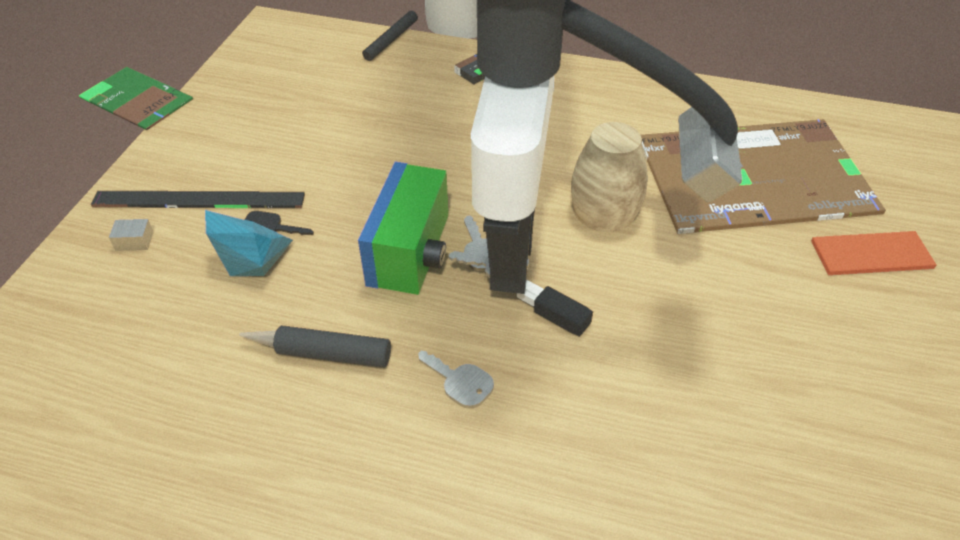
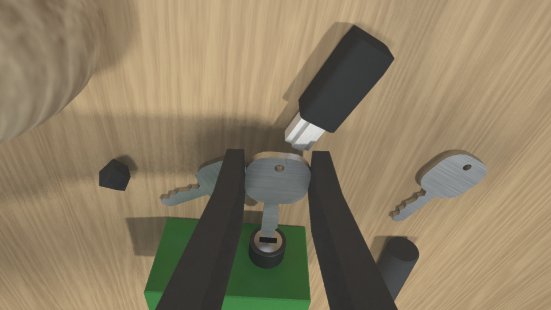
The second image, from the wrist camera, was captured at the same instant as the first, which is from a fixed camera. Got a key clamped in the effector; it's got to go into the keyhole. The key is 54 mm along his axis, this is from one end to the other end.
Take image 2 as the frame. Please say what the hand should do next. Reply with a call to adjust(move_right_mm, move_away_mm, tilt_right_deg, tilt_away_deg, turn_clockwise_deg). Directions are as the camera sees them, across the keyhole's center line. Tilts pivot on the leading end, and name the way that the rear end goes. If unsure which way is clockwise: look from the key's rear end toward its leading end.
adjust(0.1, 0.2, 0, 0, 0)
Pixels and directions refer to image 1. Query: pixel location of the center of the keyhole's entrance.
(442, 255)
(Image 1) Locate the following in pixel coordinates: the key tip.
(449, 256)
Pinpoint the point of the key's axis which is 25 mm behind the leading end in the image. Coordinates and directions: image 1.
(485, 262)
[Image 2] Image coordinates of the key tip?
(268, 235)
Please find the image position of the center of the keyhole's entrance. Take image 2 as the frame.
(268, 240)
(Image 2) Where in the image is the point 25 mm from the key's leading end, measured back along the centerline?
(273, 202)
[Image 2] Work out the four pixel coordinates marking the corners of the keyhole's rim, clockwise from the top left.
(259, 236), (277, 237), (277, 243), (259, 242)
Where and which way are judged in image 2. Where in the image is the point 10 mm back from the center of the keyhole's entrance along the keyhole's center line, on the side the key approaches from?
(270, 228)
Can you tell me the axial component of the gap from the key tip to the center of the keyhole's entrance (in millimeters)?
4
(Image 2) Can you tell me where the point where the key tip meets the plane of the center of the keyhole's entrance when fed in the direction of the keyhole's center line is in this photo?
(267, 240)
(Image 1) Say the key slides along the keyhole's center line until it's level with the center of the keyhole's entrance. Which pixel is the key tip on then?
(442, 255)
